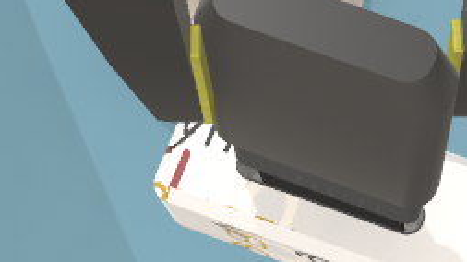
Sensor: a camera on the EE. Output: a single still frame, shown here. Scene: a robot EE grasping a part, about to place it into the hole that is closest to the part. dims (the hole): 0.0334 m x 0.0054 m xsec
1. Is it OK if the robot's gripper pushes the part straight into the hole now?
Not yet. Tilt the part's rear end 6 deg left and 5 deg toward the camera, pivoting on its leading end. Then push it straight in.

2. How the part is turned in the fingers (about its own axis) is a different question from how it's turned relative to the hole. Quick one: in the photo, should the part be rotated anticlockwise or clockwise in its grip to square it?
It should be rotated anticlockwise in its grip.

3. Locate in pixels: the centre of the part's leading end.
x=327, y=181

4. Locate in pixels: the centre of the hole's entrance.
x=329, y=189

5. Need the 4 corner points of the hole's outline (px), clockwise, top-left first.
x=246, y=144, x=425, y=206, x=414, y=236, x=235, y=172

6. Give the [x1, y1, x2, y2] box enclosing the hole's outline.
[235, 144, 425, 236]

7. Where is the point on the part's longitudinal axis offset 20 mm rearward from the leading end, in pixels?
x=326, y=123

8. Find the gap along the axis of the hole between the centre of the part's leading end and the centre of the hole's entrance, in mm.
4.0 mm

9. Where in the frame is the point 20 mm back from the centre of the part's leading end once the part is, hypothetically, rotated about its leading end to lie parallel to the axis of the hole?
x=316, y=136

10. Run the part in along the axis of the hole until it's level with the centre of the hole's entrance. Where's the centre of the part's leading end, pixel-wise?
x=329, y=189

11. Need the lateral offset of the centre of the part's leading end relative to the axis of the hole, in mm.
0.0 mm
